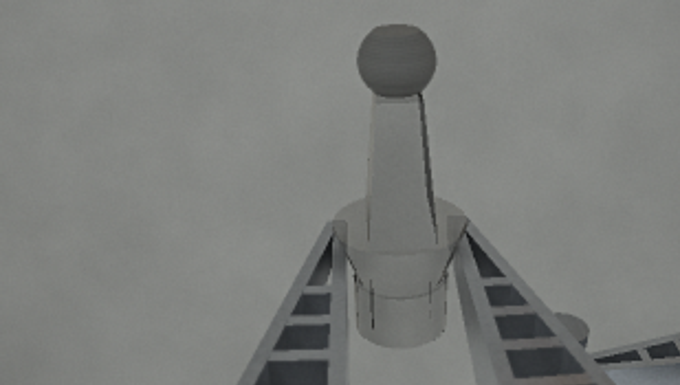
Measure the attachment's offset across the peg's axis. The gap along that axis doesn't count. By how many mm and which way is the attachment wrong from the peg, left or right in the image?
30.1 mm left
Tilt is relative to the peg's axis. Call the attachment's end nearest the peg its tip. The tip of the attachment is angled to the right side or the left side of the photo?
It is angled to the right side.
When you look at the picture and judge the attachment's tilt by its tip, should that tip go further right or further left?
The tip should go further left.
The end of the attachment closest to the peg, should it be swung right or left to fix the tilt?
It should be swung left.
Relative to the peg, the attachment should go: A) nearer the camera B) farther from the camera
B
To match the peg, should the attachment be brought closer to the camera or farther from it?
Farther
